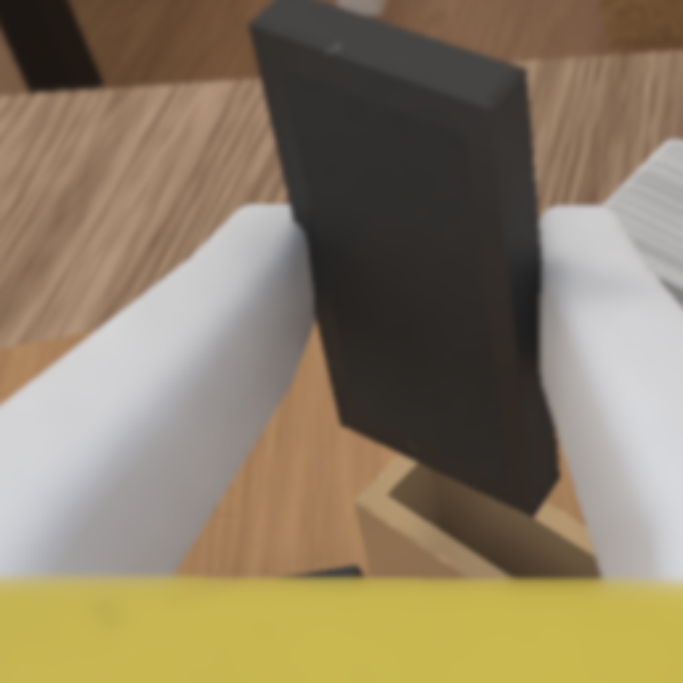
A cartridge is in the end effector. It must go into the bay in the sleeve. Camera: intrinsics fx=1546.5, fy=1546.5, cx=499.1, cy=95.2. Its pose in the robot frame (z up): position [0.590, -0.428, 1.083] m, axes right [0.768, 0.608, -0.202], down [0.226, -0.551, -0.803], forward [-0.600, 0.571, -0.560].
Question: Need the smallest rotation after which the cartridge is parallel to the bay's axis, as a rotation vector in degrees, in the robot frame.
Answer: [0, 0, 0]

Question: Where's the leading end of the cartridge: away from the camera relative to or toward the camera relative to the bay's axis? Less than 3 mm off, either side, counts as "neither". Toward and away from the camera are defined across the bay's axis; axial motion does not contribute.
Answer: neither

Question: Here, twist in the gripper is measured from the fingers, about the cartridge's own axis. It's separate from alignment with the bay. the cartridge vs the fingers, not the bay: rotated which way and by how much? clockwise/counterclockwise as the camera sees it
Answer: clockwise, 31.0°

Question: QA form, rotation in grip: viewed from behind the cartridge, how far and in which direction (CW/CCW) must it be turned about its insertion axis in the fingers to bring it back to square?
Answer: 31.0° CCW

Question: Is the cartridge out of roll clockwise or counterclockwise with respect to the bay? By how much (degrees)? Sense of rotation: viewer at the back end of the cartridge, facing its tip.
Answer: 6.9° counterclockwise

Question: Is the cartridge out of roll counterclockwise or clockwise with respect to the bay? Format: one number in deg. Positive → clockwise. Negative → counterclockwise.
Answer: -6.9

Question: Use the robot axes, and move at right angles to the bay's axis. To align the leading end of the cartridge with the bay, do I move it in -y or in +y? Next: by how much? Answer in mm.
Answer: 1.8 mm +y

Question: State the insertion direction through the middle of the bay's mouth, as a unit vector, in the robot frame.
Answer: [-0.16, 0.00, -0.99]

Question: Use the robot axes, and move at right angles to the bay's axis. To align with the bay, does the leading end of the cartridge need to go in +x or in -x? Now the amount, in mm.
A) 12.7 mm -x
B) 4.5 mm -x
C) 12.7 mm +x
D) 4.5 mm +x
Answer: D
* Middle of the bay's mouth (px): (496, 530)
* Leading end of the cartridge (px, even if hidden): (448, 454)
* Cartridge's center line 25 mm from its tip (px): (426, 314)
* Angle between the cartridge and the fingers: 61.1°
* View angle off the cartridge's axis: 36.8°
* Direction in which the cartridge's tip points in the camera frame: [0.07, 0.76, 0.65]
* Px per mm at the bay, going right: 8.1
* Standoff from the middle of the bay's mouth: 13.9 mm
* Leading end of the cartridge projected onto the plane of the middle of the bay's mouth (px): (459, 522)
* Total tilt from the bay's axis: 0.0°
